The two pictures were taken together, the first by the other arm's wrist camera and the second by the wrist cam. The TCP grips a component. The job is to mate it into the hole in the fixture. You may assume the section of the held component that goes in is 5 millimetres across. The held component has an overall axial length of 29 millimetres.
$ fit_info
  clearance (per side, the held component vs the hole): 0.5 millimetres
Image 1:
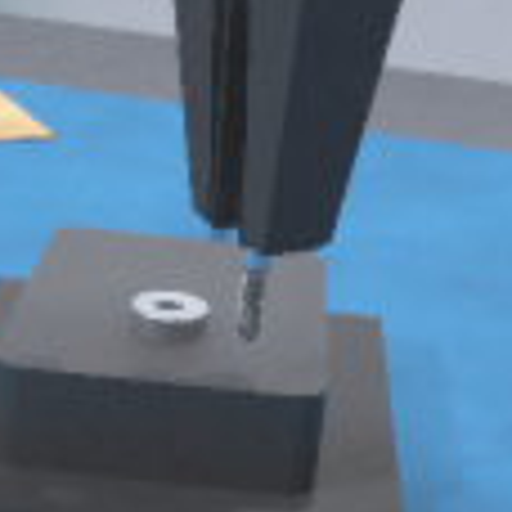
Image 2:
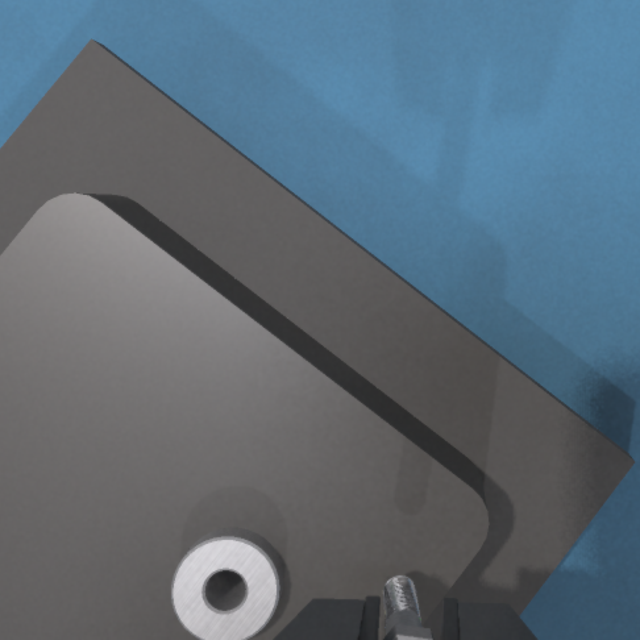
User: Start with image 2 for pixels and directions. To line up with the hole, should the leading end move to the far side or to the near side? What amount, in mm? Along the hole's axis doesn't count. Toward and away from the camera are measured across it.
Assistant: 8.3 mm to the far side
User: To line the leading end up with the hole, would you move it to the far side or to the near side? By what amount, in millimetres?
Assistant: 8.3 mm to the far side
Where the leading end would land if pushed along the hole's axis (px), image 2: [400, 584]
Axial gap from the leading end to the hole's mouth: 3.3 mm
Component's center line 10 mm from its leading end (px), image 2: [402, 615]
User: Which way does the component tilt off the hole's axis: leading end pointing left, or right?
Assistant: Left
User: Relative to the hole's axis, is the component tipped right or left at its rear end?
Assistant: Right
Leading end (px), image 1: [246, 335]
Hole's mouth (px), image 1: [170, 304]
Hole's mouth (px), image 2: [225, 591]
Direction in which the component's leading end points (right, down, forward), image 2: [-0.15, 0.04, 0.99]
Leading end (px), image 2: [399, 591]
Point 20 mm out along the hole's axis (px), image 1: [177, 212]
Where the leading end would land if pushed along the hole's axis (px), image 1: [244, 350]
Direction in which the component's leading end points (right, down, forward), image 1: [-0.14, 0.88, 0.46]
